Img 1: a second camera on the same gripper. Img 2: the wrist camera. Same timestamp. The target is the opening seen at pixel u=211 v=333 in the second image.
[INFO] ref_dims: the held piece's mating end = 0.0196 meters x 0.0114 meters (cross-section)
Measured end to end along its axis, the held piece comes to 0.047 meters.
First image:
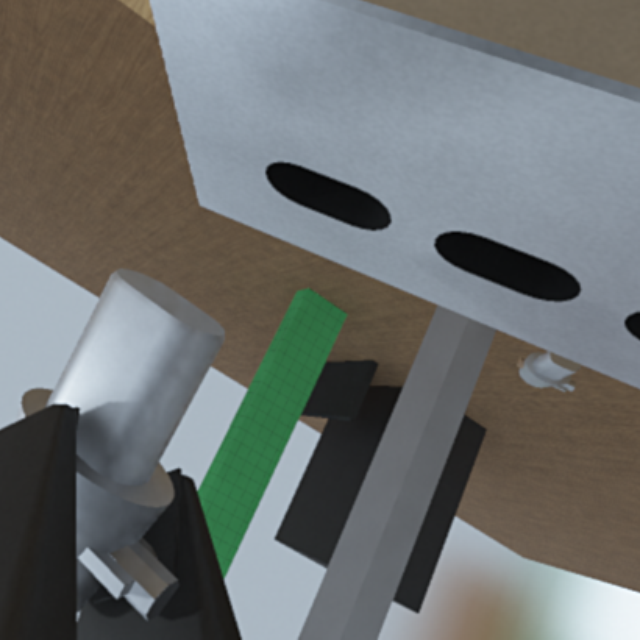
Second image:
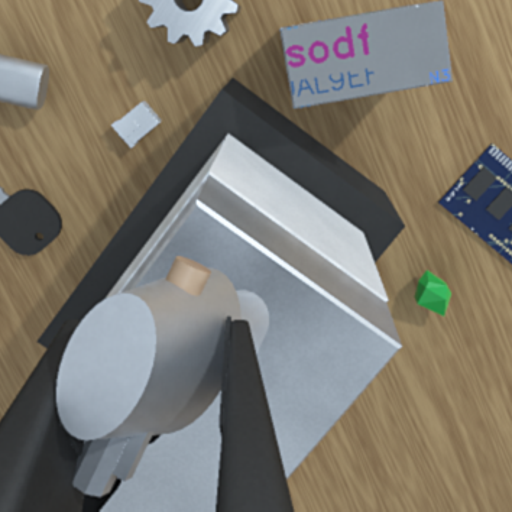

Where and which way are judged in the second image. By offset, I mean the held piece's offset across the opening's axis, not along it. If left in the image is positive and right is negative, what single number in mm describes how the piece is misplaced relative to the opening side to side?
-5.2 mm

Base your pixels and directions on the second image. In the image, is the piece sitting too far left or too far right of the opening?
Right

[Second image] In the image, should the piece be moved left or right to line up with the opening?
Left

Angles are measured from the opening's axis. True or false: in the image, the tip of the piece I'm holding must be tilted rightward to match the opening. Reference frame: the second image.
False

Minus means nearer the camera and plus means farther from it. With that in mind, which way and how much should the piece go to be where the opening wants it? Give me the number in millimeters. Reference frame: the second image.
+12.3 mm

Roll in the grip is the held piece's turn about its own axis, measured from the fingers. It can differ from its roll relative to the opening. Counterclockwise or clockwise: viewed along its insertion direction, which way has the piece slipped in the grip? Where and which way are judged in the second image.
It has slipped clockwise in the grip.

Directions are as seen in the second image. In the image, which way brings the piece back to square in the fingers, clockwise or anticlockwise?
anticlockwise

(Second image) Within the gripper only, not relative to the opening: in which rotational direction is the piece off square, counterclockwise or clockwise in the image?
Clockwise

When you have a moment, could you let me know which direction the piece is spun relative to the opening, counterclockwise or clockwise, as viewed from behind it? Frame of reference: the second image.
Counterclockwise

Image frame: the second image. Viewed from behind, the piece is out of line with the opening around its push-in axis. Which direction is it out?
Counterclockwise

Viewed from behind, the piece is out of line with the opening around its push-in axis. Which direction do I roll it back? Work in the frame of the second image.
Clockwise

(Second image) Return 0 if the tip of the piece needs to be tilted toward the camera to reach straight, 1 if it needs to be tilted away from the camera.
0

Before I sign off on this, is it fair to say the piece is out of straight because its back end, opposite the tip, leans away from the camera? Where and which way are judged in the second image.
No

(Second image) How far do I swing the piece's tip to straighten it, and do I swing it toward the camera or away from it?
18°, toward the camera
